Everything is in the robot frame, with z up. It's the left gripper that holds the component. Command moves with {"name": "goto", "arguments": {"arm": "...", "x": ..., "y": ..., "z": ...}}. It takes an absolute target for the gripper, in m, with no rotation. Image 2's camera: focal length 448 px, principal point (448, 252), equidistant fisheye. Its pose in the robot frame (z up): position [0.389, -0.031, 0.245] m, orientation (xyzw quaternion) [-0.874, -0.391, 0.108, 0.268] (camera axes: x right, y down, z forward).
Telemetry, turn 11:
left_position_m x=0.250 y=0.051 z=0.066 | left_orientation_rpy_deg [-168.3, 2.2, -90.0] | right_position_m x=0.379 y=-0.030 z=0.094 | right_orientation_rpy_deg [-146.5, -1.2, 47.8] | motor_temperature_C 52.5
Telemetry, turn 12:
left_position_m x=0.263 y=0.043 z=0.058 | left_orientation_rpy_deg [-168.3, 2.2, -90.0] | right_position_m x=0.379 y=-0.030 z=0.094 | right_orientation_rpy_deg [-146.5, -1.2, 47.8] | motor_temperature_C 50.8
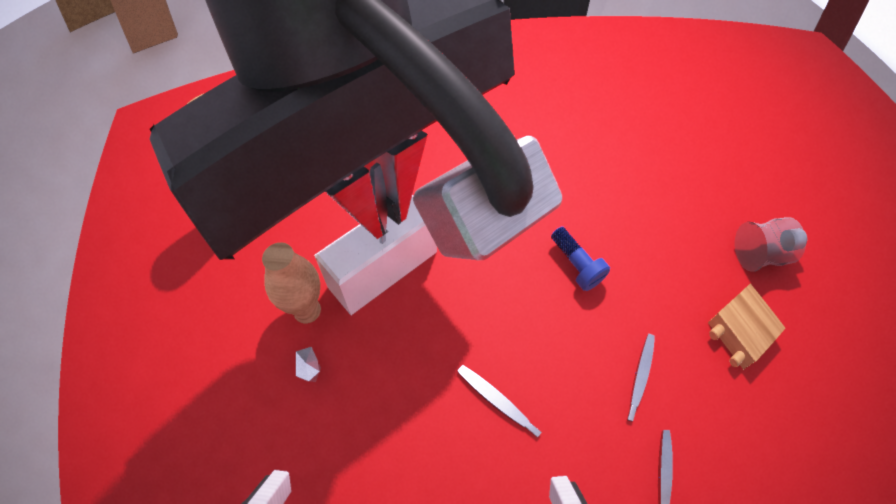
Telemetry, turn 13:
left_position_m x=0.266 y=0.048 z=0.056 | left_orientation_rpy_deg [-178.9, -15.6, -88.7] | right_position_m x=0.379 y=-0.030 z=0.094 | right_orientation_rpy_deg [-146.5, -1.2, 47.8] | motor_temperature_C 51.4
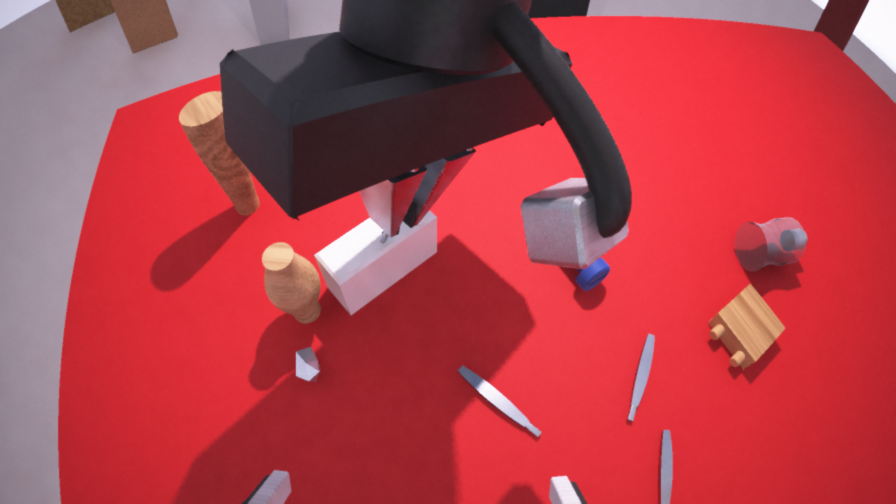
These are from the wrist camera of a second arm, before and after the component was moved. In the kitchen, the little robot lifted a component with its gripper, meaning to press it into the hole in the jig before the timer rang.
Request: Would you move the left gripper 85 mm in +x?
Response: {"name": "goto", "arguments": {"arm": "left", "x": 0.351, "y": 0.048, "z": 0.056}}
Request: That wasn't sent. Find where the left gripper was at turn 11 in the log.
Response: x=0.250 y=0.051 z=0.066
